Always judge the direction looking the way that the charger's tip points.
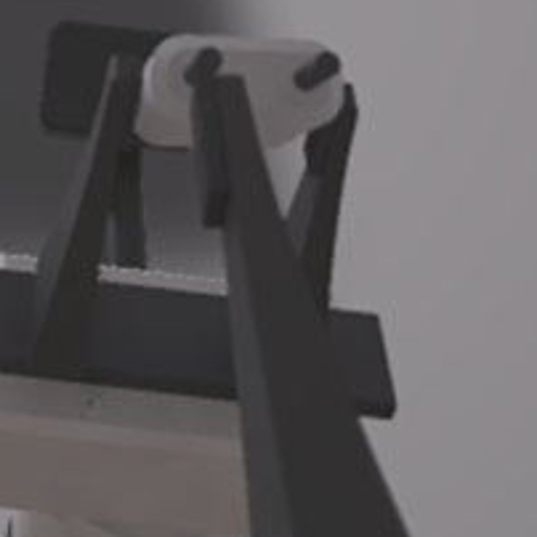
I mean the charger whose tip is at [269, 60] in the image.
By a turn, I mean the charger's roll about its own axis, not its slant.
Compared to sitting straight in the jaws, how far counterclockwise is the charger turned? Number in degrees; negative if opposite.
-5
